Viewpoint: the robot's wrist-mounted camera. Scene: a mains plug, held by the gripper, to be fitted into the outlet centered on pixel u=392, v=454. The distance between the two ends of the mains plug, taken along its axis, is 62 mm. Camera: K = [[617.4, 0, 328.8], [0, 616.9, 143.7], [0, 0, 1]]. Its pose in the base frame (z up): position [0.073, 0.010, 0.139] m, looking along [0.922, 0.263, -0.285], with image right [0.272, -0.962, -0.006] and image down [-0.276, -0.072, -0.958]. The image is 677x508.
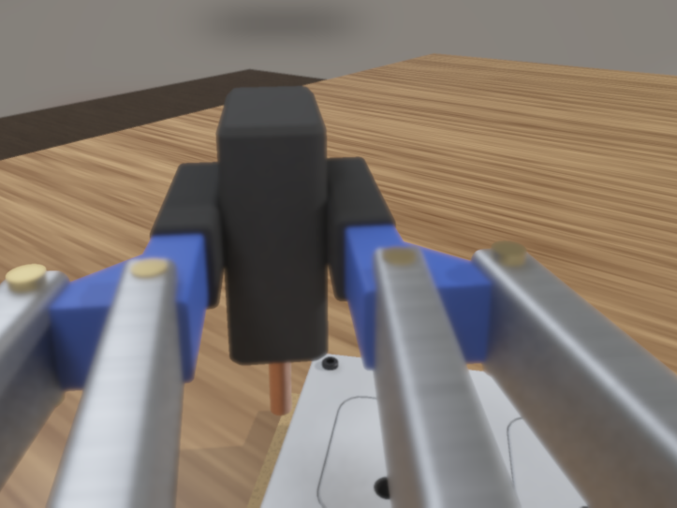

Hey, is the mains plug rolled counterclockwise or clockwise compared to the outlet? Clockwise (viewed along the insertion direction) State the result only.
counterclockwise
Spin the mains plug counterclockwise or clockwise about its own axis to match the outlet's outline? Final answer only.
clockwise
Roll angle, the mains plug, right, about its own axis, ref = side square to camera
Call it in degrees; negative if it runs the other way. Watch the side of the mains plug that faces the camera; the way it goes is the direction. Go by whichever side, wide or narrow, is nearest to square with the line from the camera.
0
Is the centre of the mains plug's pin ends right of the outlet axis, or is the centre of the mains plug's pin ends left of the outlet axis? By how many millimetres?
left, 25.1 mm
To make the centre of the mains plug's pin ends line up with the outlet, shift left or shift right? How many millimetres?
right, 25.1 mm
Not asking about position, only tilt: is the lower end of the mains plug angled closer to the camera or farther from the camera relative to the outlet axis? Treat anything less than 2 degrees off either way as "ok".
ok
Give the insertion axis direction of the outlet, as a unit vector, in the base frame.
[0.00, 0.00, -1.00]
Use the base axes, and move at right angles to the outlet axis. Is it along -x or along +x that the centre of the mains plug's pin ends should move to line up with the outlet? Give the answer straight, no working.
+x
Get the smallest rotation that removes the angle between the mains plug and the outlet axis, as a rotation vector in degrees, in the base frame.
[0, 0, 0]
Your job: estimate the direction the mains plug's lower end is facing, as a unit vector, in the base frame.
[0.00, 0.00, -1.00]
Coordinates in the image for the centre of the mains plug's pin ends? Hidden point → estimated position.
[280, 380]
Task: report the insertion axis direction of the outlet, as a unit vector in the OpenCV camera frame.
[0.01, 0.96, 0.29]
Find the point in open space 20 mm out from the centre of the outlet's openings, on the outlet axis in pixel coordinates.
[394, 380]
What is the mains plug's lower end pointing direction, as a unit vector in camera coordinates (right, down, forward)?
[0.01, 0.96, 0.29]
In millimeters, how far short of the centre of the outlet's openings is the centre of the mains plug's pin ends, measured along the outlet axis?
19.7 mm
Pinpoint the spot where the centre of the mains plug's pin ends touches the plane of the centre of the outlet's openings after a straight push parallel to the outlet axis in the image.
[282, 452]
